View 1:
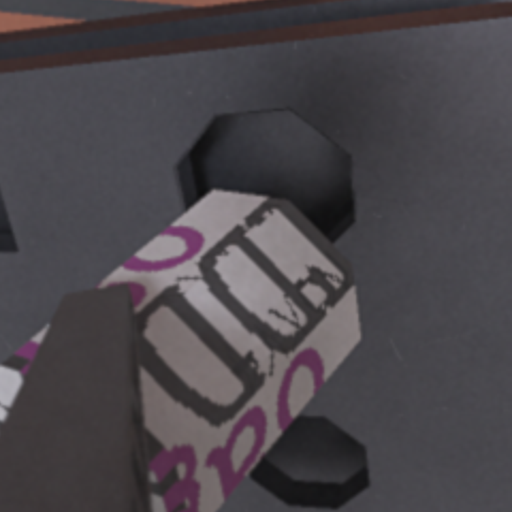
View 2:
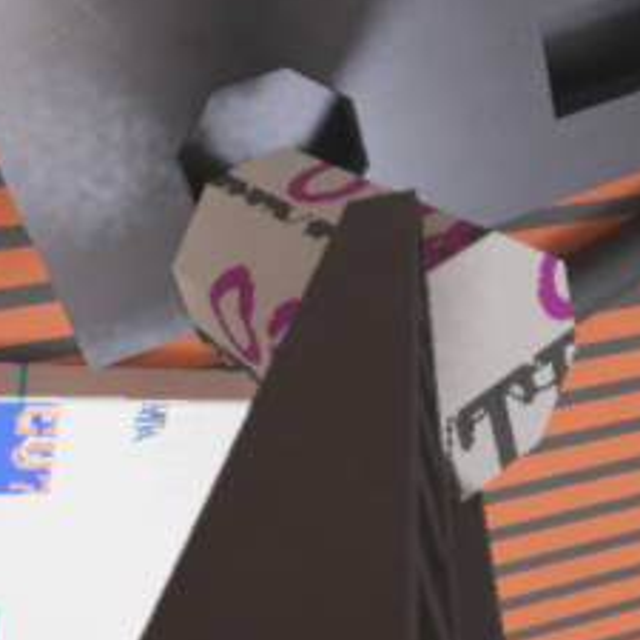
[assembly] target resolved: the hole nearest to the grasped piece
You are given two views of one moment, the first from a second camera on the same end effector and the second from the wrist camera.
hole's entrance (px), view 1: (264,195)
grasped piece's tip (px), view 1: (264,284)
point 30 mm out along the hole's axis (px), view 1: (218,303)
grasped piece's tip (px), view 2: (275,254)
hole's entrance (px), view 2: (275,161)
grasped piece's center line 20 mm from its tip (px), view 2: (367,307)
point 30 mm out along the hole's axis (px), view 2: (321,251)
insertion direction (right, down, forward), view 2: [-0.31, -0.38, 0.87]
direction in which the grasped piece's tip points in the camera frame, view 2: [-0.61, -0.23, 0.76]
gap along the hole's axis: 26.2 mm
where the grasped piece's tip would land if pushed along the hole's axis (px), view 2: (242,174)
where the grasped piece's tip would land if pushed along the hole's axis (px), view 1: (298,191)
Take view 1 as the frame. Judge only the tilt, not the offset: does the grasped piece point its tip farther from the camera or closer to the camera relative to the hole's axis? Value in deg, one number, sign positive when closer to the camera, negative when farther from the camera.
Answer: 10
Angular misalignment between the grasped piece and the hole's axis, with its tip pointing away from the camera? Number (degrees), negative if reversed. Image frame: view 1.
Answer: -10
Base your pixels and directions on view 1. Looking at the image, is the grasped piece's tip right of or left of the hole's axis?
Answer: right
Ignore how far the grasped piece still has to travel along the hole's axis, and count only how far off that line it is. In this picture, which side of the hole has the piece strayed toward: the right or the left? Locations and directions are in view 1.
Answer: It has strayed toward the right.
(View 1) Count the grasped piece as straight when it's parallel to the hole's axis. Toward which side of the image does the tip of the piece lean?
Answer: Right
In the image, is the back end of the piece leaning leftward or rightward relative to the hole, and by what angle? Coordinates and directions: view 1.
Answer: Leftward, 18°
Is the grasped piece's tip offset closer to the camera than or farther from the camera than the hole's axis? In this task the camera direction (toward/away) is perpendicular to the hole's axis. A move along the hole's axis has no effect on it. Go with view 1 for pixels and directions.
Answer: closer
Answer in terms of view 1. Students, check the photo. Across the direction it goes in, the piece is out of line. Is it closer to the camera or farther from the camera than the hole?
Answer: Closer
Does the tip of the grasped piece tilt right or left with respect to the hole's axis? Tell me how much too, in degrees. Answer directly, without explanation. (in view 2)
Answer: 20° left
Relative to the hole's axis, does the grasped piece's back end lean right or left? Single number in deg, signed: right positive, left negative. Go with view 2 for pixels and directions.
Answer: 20
